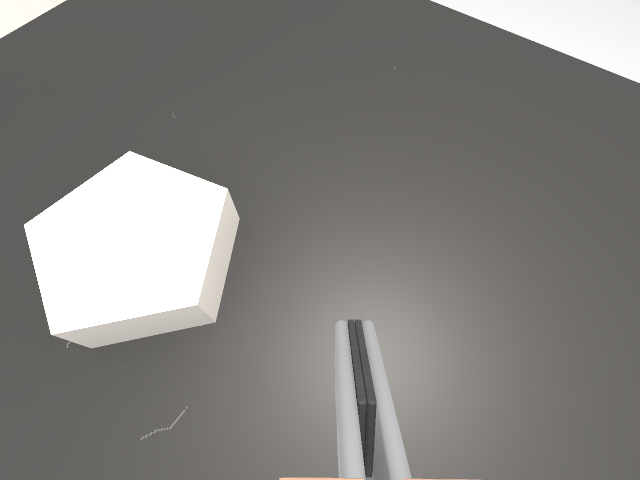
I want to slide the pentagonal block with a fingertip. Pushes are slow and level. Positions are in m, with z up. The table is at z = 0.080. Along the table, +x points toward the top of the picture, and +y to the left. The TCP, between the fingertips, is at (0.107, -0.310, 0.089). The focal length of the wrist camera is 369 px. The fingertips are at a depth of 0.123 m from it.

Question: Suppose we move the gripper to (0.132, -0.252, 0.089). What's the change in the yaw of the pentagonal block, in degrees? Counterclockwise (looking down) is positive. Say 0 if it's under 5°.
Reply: 0
